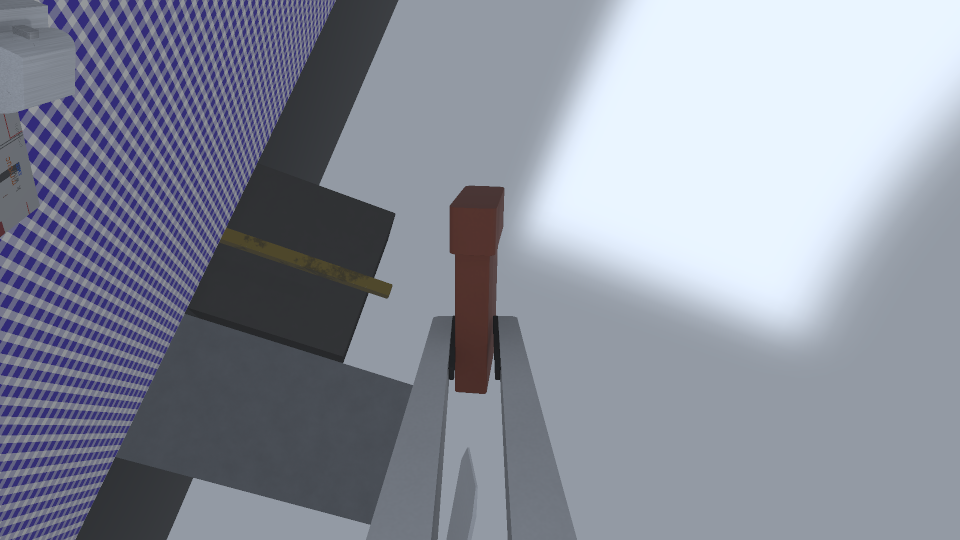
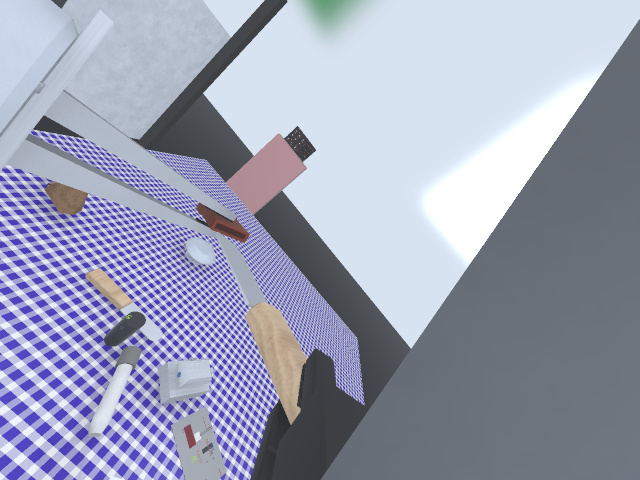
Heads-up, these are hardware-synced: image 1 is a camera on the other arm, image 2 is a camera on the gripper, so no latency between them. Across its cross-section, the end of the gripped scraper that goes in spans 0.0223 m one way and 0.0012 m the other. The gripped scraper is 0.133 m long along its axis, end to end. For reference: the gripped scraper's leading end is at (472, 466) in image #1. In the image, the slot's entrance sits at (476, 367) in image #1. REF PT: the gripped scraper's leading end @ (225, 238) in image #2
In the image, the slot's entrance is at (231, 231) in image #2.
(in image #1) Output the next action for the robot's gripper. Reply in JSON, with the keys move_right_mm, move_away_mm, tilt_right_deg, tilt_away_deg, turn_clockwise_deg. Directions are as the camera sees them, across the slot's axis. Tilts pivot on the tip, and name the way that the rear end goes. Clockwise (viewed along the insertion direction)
{"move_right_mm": 0.8, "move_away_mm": 12.8, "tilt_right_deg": 8, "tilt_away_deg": -6, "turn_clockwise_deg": -17}
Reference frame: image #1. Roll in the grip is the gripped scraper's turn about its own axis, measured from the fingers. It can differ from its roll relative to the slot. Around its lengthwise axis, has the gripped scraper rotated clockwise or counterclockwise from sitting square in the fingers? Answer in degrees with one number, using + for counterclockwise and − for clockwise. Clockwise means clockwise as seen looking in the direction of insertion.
-12
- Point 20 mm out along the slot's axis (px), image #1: (475, 423)
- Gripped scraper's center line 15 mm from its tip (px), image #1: (465, 502)
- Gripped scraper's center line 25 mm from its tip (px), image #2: (236, 260)
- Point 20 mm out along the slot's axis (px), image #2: (239, 242)
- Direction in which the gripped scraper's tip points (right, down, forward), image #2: [-0.53, -0.54, 0.65]
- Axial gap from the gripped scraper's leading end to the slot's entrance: 26.3 mm
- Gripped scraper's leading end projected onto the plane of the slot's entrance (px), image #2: (216, 224)
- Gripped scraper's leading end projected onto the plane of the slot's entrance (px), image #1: (473, 389)
